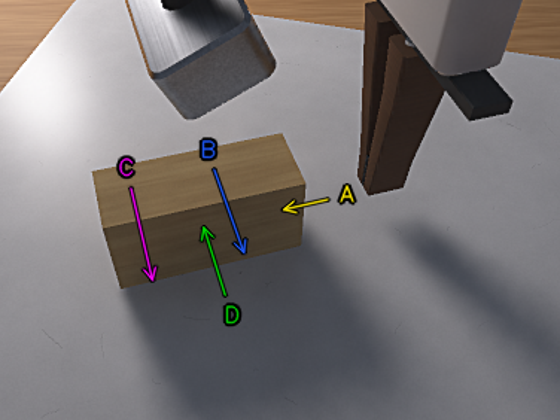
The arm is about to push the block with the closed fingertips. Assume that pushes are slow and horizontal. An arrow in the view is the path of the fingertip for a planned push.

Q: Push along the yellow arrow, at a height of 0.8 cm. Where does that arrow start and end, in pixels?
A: From (327, 199) to (283, 209)

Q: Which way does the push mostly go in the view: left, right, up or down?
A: left

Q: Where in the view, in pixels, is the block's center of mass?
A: (201, 210)

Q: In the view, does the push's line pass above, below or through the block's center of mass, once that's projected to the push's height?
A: Through it

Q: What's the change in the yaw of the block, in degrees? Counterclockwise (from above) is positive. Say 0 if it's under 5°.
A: 0
